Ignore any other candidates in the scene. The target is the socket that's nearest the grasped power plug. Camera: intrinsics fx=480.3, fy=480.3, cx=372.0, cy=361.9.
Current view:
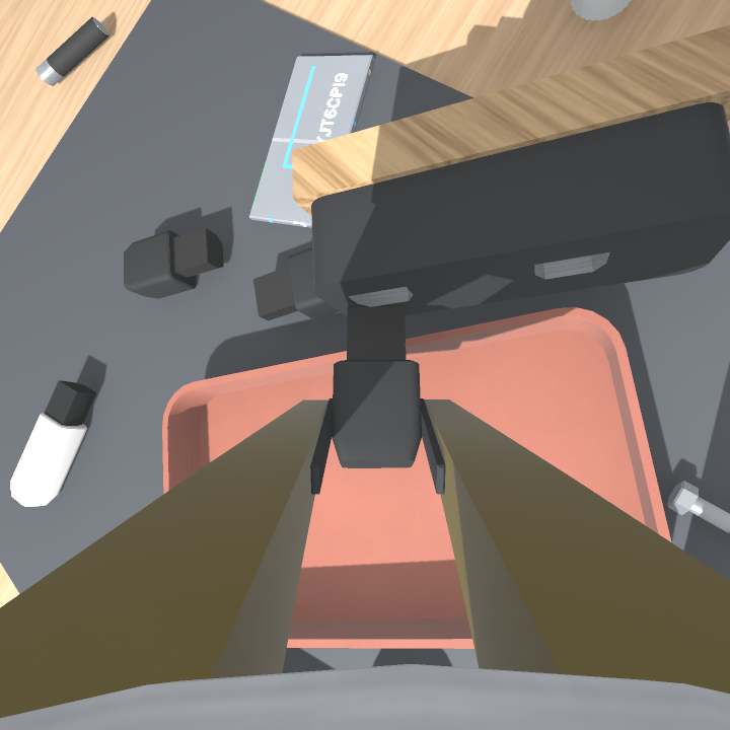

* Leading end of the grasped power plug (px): (375, 314)
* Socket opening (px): (383, 298)
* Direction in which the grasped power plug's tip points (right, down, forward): [0.00, -0.94, 0.34]
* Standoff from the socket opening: 3.3 mm
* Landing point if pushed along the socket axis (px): (375, 303)
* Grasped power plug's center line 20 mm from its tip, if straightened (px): (379, 383)
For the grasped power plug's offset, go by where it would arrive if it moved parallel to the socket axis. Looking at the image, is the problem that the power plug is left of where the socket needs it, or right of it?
It's left of it.
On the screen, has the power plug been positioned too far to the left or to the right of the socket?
It has been positioned too far to the left.
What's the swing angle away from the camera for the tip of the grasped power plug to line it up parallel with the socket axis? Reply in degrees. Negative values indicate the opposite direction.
-9
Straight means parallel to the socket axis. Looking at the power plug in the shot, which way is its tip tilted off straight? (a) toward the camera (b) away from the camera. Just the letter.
b
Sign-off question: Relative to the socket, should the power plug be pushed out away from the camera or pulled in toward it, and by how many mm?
In toward the camera, 4.8 mm
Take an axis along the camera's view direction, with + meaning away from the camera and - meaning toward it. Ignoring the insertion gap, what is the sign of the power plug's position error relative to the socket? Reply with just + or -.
+
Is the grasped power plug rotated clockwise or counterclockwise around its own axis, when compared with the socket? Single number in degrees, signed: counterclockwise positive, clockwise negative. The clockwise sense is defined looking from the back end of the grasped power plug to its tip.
-20
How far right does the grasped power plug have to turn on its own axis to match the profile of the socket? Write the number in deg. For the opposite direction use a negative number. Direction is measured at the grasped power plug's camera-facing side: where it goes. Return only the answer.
-20
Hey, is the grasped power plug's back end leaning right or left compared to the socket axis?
Left
